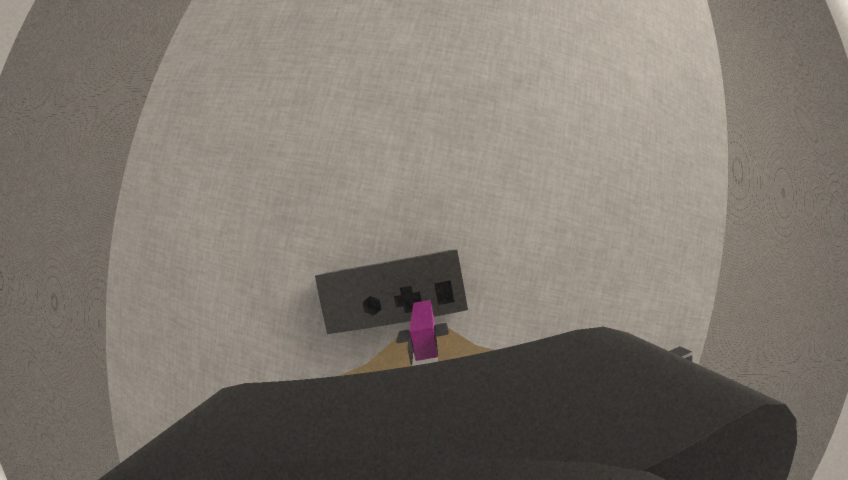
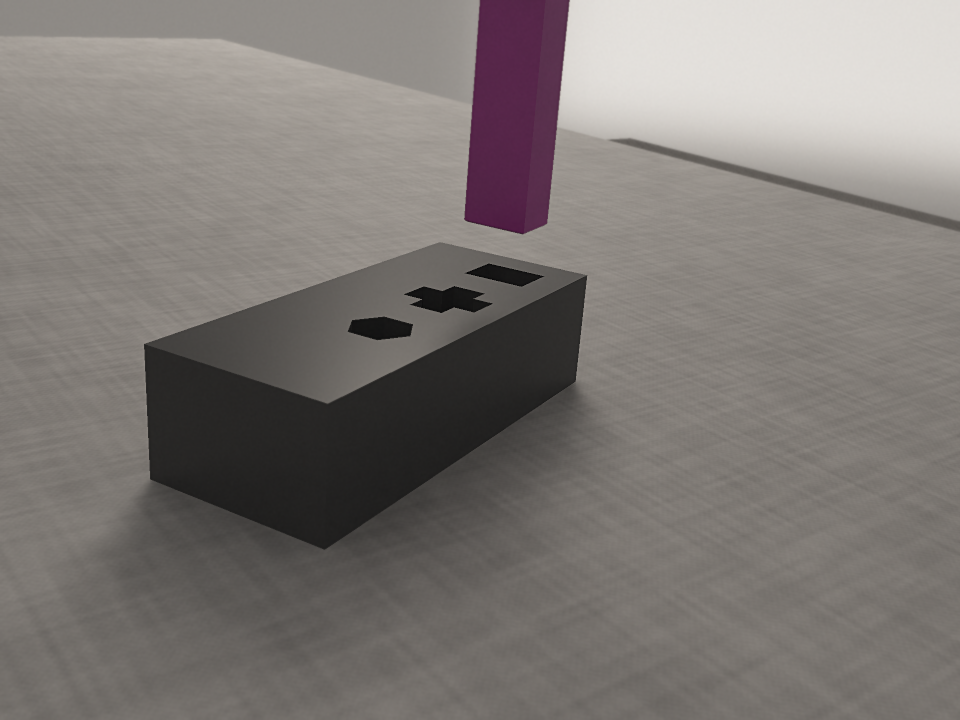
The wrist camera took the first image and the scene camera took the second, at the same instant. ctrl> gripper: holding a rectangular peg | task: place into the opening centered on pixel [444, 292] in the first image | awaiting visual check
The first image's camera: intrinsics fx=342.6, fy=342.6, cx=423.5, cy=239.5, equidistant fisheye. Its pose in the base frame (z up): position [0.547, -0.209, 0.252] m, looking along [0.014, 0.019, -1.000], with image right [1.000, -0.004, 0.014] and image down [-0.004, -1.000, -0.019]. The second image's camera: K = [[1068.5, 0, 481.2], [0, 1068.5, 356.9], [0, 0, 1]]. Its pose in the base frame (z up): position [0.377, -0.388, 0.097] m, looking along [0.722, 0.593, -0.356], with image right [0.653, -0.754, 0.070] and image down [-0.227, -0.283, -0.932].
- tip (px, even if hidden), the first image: (424, 312)
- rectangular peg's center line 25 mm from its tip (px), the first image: (424, 322)
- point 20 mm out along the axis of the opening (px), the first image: (446, 297)
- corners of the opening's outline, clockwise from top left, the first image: (434, 283), (450, 280), (454, 302), (438, 305)
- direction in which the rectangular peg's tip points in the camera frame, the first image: [0.00, 0.00, 1.00]
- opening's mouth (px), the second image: (504, 274)
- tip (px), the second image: (505, 223)
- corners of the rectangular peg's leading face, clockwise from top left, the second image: (466, 221), (489, 213), (544, 225), (522, 234)
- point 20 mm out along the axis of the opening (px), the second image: (511, 189)
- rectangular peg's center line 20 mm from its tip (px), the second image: (513, 128)
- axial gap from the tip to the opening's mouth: 16.2 mm
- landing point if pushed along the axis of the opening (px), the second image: (499, 296)
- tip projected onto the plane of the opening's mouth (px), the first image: (423, 307)
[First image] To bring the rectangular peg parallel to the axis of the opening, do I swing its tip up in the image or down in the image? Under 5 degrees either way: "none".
none
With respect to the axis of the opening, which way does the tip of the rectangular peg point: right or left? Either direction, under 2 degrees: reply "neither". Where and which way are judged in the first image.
neither
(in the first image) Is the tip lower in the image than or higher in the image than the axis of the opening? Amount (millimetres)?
lower, 10.1 mm
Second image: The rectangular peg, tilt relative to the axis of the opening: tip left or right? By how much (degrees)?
0 degrees
